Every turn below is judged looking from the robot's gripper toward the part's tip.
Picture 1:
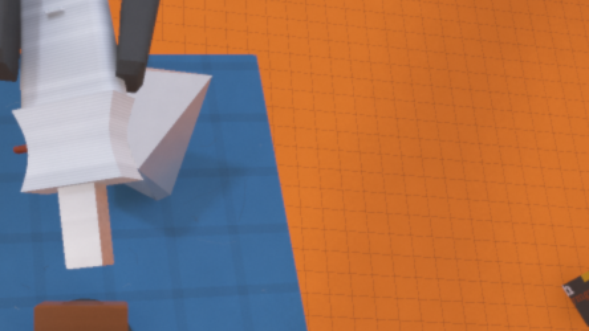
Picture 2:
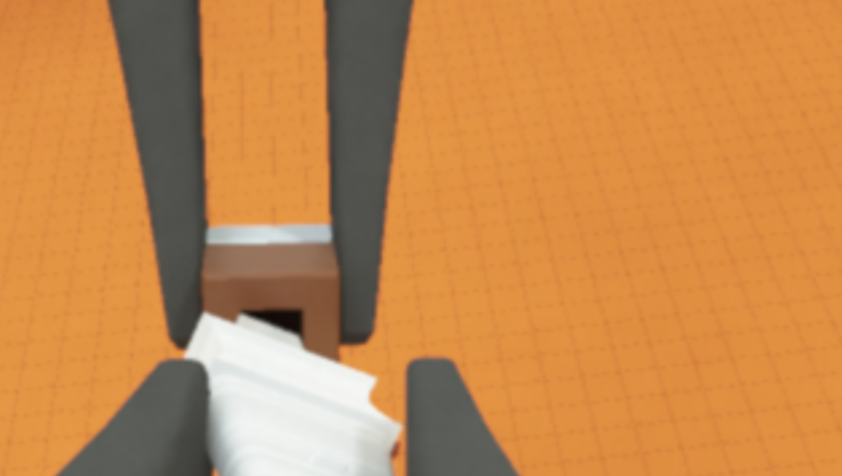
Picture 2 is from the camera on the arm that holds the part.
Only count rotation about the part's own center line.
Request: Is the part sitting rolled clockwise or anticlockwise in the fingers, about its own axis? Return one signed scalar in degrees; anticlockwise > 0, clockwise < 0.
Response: -25

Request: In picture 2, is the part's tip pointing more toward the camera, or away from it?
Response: Away

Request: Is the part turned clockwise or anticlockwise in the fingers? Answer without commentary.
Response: Clockwise
